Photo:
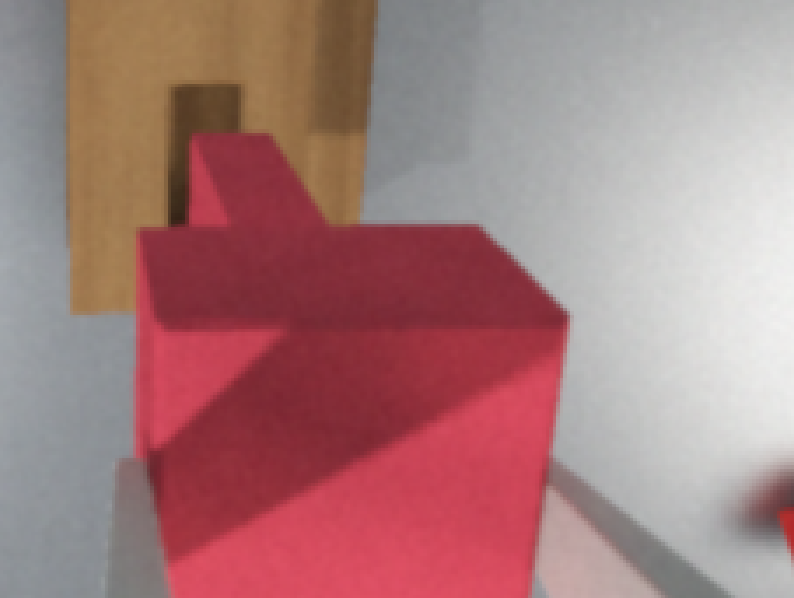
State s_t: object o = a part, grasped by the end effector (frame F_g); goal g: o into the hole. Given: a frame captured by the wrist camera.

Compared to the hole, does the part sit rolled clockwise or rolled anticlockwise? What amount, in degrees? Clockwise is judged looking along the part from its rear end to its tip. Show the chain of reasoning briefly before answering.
Across its tip, its midline runs from [193, 214] to [260, 213]
Matched to the hole, that would run from [193, 214] to [260, 213]
So it's rolled about 0°
Answer: 0°
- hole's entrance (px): [204, 160]
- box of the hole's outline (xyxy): [167, 84, 243, 232]
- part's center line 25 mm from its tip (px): [243, 252]
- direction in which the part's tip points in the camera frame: [0.00, -0.41, 0.91]
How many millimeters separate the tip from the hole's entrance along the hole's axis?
Can't tell exactly when looking along the axis: probably 23 to 55 mm. A side view would help.
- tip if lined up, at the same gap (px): [227, 214]
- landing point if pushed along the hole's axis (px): [204, 159]
